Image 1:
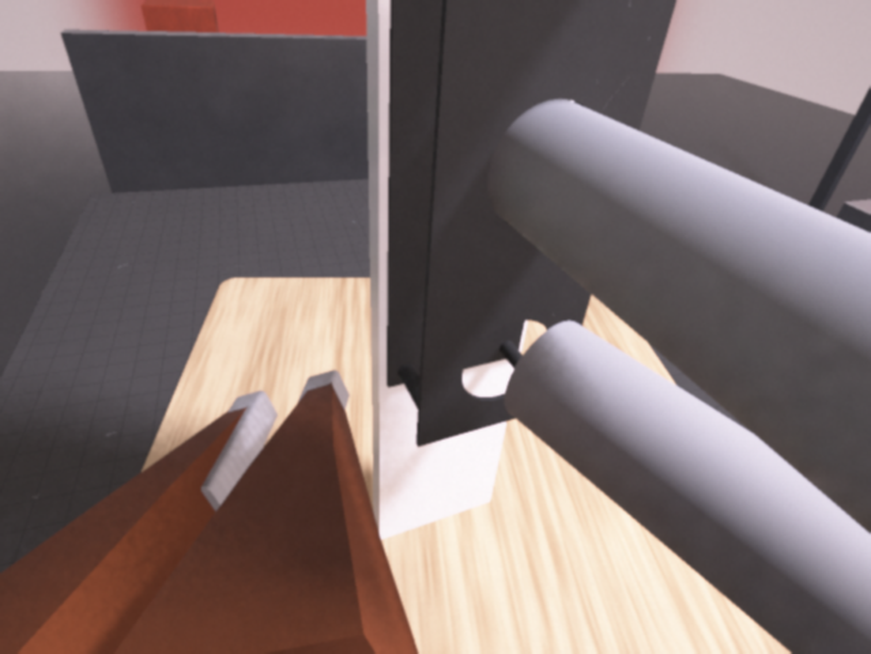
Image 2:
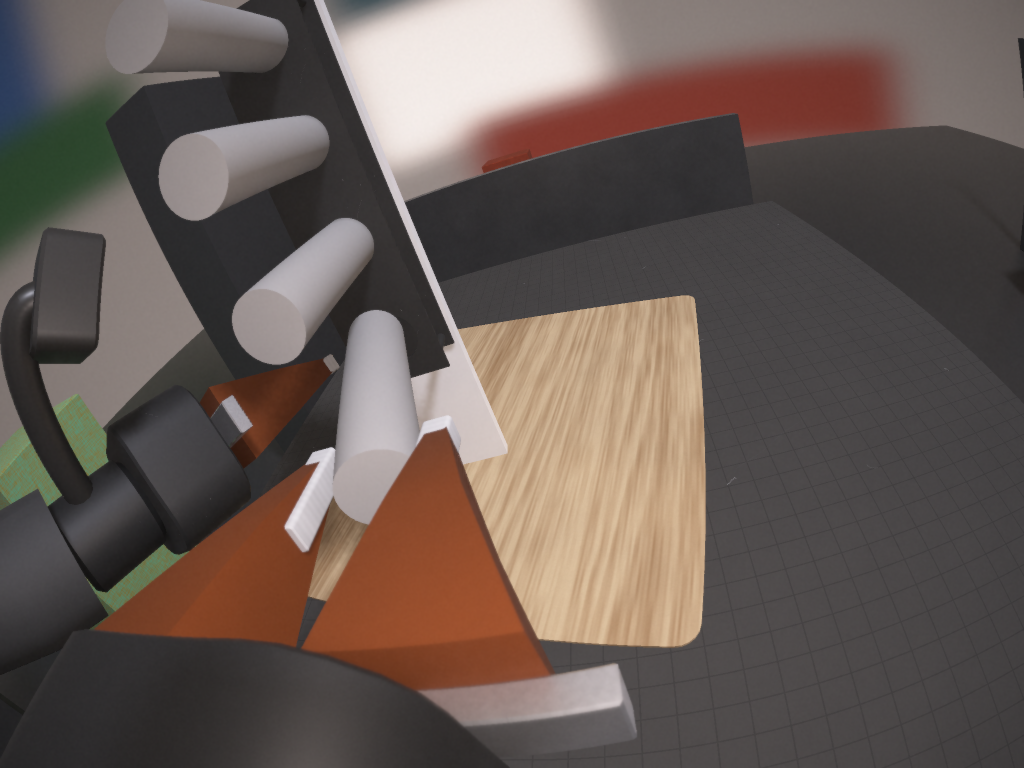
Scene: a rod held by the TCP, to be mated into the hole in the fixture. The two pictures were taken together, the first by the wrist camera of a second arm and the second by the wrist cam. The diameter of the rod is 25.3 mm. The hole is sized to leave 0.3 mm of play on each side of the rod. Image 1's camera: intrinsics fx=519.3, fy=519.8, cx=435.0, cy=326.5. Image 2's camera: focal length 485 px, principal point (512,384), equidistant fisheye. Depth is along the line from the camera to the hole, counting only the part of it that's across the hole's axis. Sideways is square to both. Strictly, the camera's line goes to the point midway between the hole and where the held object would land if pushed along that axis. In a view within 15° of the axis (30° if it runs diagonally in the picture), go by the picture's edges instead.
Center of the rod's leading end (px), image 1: (544,369)
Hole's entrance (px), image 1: (508,362)
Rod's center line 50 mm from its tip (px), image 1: (769,534)
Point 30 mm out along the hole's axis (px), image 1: (577,449)
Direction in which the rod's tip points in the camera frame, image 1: [-0.62, -0.50, 0.61]
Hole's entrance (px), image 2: (391,339)
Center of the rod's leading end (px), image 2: (376,336)
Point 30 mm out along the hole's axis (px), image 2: (377,372)
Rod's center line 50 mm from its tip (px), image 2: (376,387)
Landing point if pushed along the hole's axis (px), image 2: (382,323)
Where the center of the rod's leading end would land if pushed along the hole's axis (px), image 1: (513,333)

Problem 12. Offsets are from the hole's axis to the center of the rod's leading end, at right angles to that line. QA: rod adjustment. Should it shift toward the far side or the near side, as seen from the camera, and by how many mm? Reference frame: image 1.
Far side, 7.6 mm

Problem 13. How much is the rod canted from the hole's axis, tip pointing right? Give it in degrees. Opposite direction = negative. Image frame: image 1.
-12

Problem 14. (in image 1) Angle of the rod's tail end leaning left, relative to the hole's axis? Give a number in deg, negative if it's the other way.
-12

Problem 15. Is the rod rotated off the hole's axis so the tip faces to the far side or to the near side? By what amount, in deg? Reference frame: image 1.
Near side, 9°

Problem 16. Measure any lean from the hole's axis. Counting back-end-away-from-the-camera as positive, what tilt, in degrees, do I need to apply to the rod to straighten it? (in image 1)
-9 degrees

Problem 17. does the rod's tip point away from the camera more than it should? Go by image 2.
yes

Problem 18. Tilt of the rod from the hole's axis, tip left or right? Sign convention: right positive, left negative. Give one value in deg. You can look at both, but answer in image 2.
-10

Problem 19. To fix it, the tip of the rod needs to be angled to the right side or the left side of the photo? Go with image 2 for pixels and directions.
It needs to be angled to the right side.
